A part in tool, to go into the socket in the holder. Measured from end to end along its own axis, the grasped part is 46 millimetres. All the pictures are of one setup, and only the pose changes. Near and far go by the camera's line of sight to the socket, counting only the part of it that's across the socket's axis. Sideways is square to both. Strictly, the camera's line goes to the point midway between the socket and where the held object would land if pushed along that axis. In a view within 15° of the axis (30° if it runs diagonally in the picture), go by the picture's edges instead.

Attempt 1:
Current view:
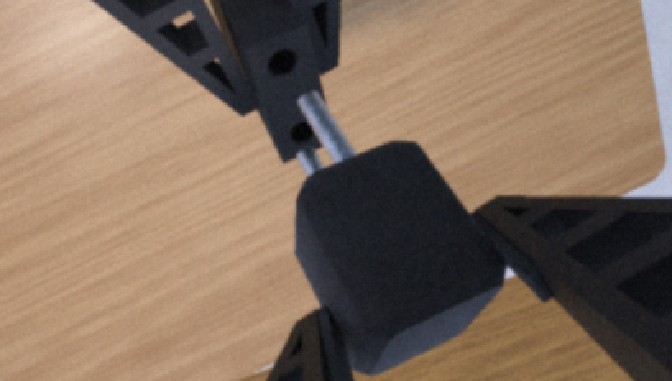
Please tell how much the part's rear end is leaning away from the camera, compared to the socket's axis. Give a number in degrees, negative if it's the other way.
16
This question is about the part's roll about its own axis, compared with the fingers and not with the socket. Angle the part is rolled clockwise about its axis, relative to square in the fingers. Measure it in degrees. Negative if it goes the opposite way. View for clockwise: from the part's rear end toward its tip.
23
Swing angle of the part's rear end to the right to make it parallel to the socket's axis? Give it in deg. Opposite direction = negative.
0
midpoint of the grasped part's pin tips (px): [305, 126]
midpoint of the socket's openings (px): [294, 100]
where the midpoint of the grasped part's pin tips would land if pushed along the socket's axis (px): [298, 114]

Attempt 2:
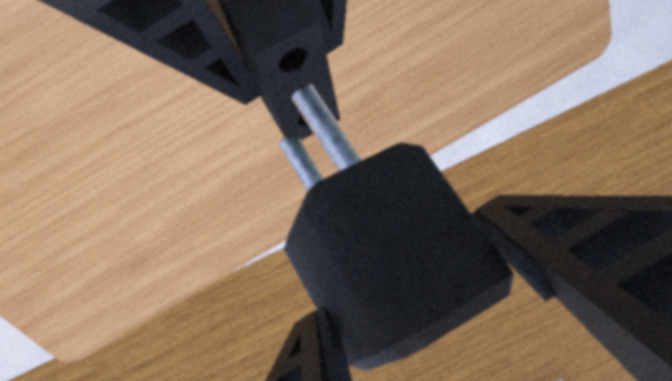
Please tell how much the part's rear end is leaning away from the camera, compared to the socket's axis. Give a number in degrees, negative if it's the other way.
13
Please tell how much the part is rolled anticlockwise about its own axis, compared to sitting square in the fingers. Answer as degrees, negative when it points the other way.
-26
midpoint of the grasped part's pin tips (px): [293, 116]
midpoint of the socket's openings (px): [302, 91]
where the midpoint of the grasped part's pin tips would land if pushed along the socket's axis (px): [285, 103]
